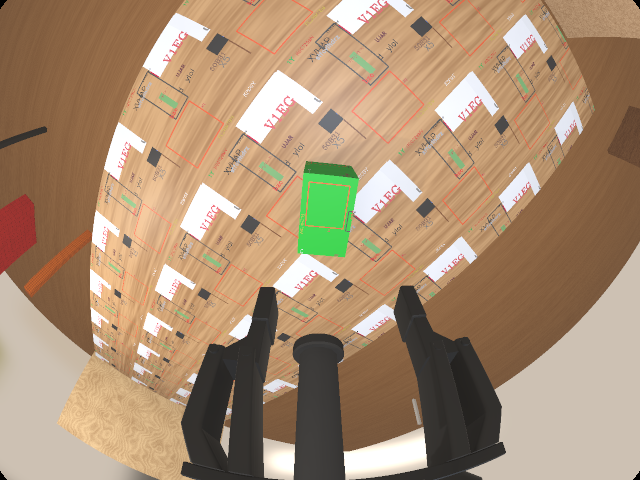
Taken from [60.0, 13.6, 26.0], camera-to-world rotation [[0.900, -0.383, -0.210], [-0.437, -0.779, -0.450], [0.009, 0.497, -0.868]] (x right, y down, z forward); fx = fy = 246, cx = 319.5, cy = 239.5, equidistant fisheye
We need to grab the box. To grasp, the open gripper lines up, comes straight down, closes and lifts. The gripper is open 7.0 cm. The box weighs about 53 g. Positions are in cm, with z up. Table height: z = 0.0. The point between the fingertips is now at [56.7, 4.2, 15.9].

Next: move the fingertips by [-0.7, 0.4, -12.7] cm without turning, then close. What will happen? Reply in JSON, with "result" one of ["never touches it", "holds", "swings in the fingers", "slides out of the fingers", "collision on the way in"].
{"result": "holds"}

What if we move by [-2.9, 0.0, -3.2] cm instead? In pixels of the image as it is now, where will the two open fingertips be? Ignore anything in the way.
[249, 281] and [346, 282]

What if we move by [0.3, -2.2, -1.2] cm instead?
[300, 309] and [403, 306]

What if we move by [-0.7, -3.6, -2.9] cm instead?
[299, 307] and [390, 305]

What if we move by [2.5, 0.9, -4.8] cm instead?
[310, 233] and [407, 233]
